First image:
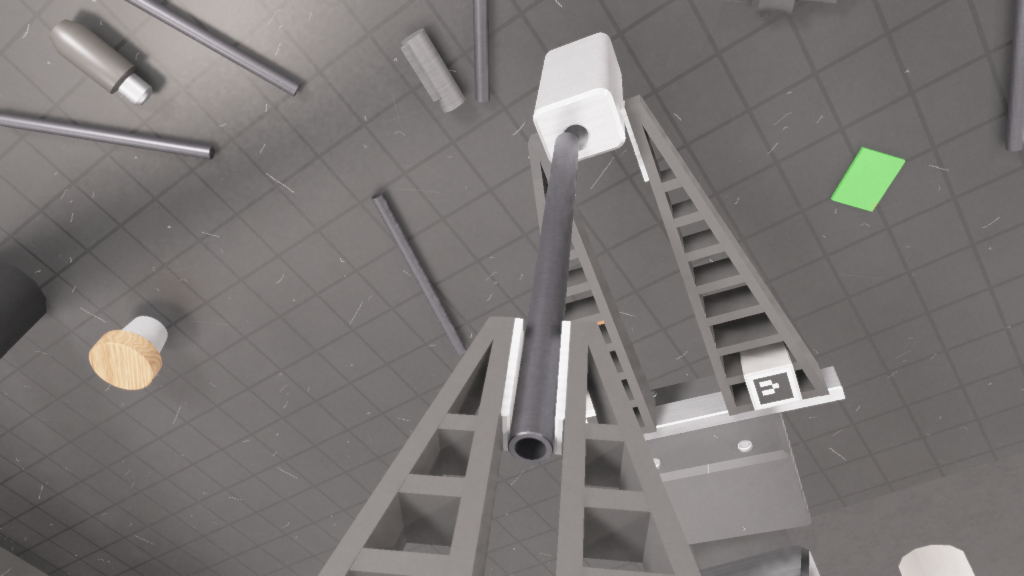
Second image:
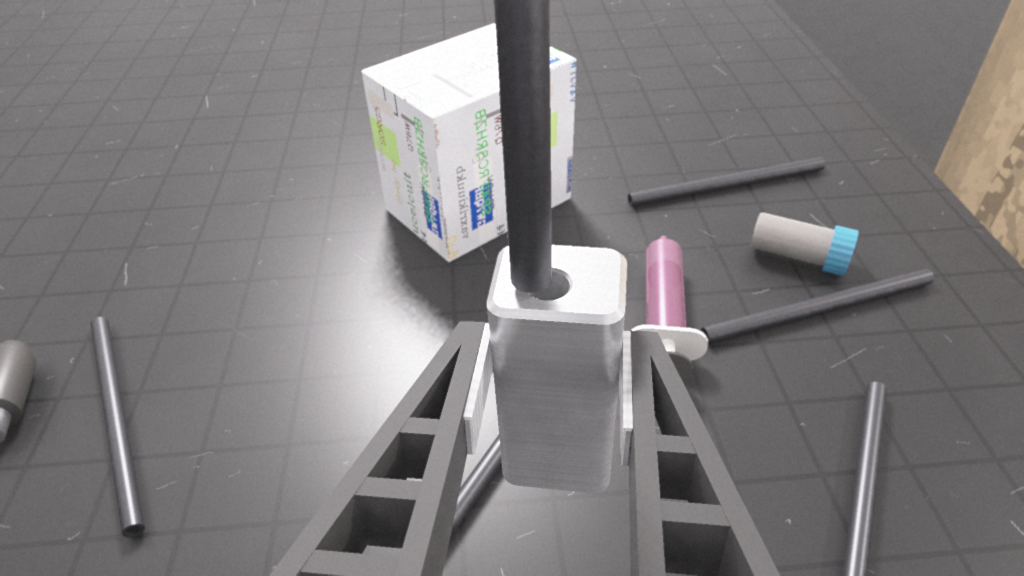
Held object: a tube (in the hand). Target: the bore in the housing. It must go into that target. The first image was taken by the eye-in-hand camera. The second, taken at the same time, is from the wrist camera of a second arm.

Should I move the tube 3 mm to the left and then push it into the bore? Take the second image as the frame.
Not yet. That move goes the wrong way. Shift the tube 3 mm to the right. Then push it straight in.
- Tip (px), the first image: [566, 144]
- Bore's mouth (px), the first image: [575, 137]
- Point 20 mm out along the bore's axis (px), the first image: [573, 166]
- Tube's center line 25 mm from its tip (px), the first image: [562, 180]
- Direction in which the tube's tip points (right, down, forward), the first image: [0.11, -0.58, 0.81]
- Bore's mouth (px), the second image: [548, 283]
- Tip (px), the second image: [531, 278]
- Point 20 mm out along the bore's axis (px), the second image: [547, 193]
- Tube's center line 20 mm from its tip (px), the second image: [528, 186]
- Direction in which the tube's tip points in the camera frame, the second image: [0.05, 0.74, 0.67]
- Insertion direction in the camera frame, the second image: [0.05, 0.73, 0.68]
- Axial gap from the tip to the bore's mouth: 1 mm
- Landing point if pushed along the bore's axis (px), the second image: [531, 284]
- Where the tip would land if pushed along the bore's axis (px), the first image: [567, 142]
